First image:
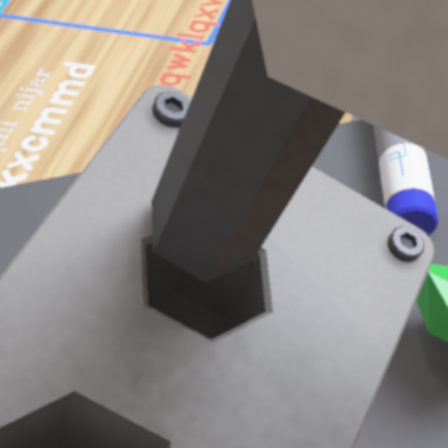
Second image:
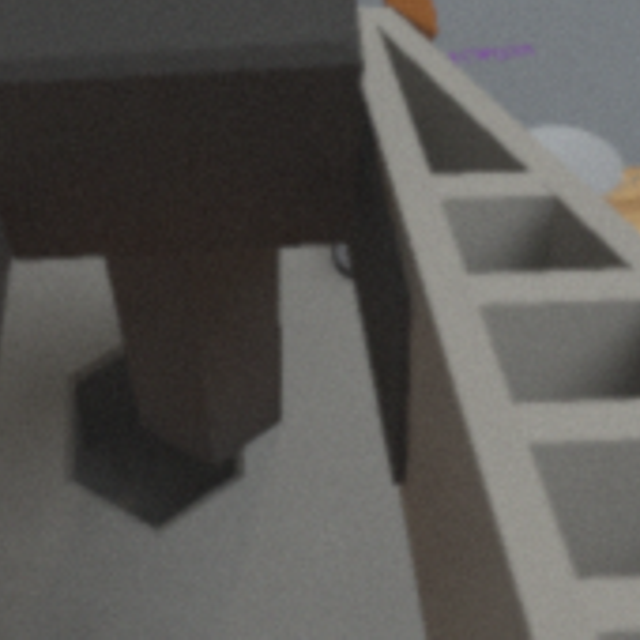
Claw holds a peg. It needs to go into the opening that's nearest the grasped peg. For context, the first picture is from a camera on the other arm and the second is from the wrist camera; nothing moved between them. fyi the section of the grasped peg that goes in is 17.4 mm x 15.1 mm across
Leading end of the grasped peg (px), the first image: (202, 230)
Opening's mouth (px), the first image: (207, 276)
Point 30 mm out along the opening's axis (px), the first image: (264, 154)
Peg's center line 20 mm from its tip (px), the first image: (239, 158)
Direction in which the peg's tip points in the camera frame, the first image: [-0.40, 0.40, 0.83]
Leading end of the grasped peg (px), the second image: (211, 382)
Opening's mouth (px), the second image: (153, 425)
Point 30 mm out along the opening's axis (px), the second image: (146, 309)
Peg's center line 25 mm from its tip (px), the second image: (200, 295)
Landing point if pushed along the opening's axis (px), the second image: (210, 385)
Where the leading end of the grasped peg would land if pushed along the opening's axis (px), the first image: (201, 233)

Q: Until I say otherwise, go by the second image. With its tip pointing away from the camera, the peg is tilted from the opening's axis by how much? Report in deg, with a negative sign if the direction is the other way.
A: 2

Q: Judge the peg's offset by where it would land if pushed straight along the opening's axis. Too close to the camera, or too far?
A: Too far.

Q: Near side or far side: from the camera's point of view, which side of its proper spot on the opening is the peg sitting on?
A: Far side
